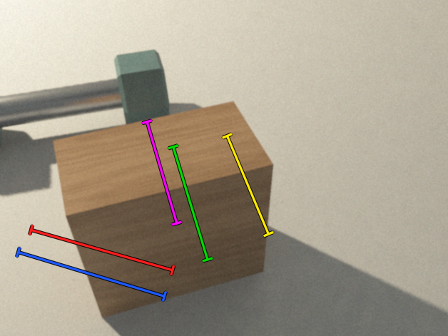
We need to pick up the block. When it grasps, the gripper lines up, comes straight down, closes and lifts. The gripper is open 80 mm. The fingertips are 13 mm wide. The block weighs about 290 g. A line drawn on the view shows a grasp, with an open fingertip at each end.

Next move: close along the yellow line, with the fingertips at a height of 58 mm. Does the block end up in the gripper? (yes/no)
yes
